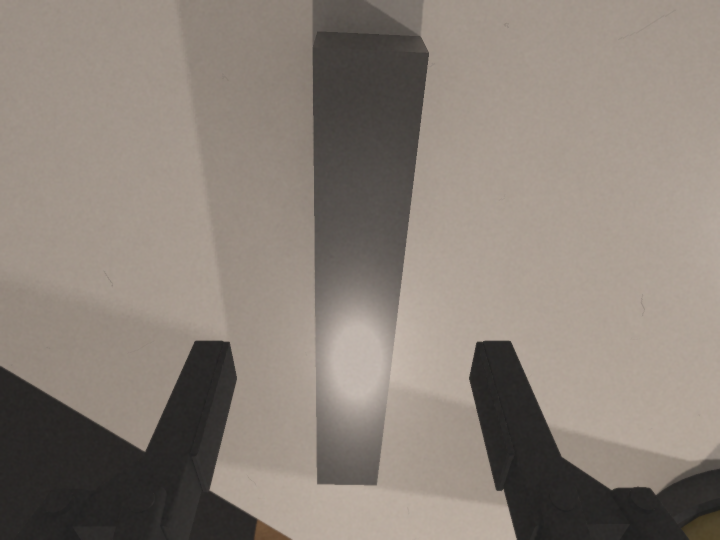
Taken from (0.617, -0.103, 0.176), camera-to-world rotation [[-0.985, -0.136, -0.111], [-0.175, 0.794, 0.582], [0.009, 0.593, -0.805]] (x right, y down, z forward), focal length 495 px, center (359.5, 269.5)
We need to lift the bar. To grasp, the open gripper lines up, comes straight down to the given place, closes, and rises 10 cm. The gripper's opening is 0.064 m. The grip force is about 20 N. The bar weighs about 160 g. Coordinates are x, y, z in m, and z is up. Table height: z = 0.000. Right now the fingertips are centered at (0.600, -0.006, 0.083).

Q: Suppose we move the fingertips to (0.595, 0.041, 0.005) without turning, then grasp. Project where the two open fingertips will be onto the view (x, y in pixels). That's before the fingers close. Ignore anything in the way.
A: (278, 306) and (420, 306)

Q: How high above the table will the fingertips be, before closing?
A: 0.005 m

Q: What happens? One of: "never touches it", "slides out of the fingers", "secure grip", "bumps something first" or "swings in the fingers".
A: secure grip

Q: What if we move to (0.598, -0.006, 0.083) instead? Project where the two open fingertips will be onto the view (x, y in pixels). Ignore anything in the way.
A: (242, 360) and (479, 360)

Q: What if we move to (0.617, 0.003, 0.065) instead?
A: (187, 331) and (398, 331)

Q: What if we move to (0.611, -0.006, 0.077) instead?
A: (197, 340) and (430, 340)

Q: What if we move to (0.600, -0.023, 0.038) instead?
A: (262, 219) and (461, 220)

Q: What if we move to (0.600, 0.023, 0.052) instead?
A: (248, 352) and (430, 352)

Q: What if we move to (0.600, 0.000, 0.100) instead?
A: (219, 427) and (478, 427)

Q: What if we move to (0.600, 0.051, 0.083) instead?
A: (229, 477) and (420, 476)

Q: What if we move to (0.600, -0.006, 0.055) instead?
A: (251, 294) and (455, 294)
